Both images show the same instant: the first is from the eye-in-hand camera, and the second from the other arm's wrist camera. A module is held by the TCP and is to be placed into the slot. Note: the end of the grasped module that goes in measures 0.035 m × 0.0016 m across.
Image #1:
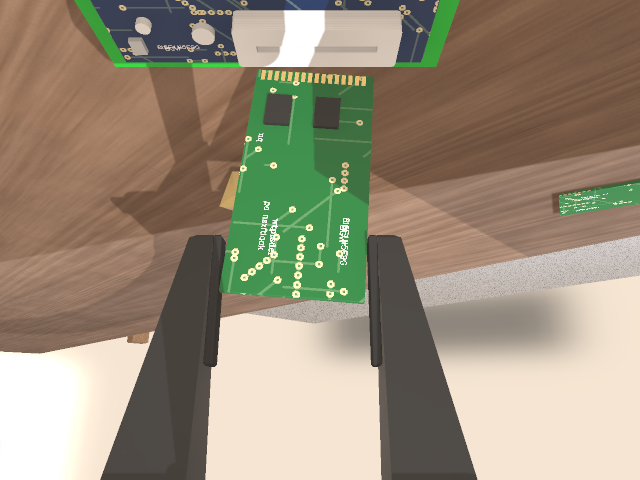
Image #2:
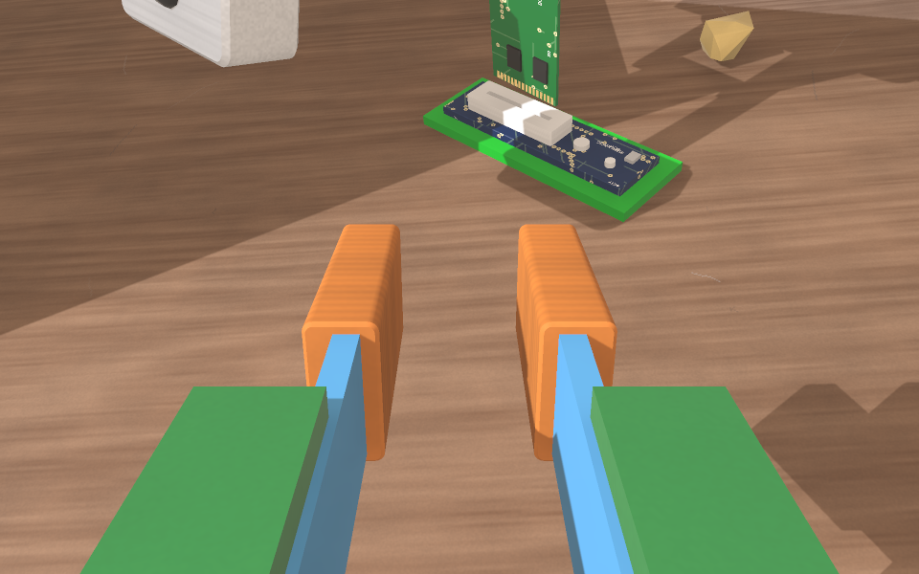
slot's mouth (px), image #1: (317, 49)
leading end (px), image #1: (315, 74)
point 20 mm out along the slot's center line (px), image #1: (316, 106)
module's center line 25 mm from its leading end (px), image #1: (308, 143)
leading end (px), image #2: (525, 90)
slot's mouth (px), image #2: (518, 105)
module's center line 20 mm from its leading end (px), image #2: (524, 50)
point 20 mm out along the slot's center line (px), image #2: (516, 63)
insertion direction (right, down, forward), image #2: [0.08, 0.69, 0.72]
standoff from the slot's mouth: 5.5 mm
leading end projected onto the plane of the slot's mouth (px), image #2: (525, 101)
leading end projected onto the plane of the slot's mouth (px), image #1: (315, 59)

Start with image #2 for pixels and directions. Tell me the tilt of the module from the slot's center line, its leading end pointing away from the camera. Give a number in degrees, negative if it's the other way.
7

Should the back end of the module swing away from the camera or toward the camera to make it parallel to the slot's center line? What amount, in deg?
away, 7°

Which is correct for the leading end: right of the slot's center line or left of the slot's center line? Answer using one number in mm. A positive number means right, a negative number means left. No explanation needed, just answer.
3.1

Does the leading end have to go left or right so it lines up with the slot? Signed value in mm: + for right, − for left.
-3.1

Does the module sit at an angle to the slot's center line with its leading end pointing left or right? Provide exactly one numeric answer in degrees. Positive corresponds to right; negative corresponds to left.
0

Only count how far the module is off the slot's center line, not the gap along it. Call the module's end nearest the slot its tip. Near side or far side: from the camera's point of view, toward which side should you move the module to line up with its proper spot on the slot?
Near side

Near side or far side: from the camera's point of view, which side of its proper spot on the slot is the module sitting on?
Far side
